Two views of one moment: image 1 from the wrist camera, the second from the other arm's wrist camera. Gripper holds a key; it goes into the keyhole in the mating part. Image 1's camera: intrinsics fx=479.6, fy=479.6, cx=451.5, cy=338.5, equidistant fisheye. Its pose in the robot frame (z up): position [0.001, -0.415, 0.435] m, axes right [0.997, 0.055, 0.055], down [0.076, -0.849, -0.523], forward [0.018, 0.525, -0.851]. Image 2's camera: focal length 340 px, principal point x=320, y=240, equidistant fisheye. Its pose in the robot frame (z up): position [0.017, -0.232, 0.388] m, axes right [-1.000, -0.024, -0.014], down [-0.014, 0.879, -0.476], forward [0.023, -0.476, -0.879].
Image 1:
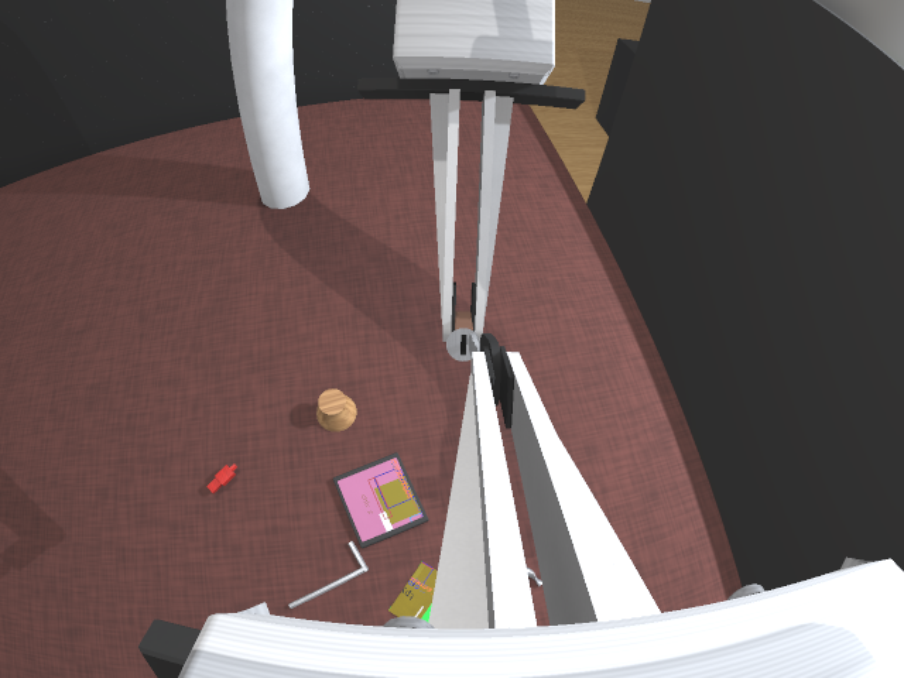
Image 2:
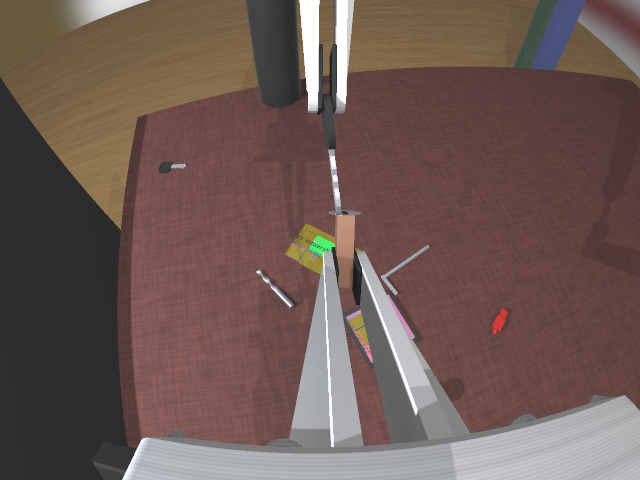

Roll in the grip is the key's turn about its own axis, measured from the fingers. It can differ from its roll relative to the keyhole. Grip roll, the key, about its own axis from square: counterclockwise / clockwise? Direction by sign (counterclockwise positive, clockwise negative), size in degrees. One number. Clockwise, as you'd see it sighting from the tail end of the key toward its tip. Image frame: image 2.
0
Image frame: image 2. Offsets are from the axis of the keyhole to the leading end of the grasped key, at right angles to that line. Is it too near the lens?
Yes
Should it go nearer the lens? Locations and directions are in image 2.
No
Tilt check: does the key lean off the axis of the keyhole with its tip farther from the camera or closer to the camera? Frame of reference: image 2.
farther
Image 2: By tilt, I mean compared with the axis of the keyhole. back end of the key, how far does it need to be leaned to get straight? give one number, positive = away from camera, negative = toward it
+3°
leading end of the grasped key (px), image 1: x=470, y=341
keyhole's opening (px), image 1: x=463, y=344
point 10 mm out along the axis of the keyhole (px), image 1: x=464, y=352
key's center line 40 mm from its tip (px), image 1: x=490, y=371
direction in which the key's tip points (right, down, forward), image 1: [-0.13, -0.25, 0.96]
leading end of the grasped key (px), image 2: x=338, y=211
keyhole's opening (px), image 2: x=344, y=212
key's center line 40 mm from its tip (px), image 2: x=327, y=117
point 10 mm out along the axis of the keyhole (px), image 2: x=345, y=189
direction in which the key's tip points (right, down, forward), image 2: [0.12, 0.95, 0.27]
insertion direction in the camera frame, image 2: [-0.01, 0.97, 0.24]
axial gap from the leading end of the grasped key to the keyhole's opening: 0.7 mm
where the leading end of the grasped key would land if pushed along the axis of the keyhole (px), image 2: x=338, y=213
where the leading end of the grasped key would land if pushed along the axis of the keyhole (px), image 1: x=470, y=340
